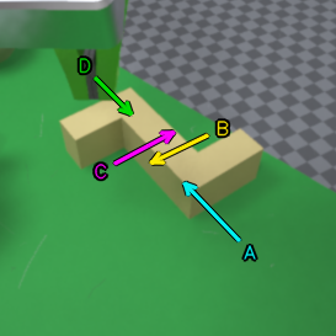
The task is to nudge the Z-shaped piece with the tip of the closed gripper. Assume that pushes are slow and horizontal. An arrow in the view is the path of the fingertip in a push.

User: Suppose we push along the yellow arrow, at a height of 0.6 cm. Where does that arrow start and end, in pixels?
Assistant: From (207, 135) to (152, 162)

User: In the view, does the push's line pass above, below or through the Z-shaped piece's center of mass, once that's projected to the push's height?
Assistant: Through it

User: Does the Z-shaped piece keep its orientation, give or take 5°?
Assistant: Yes.
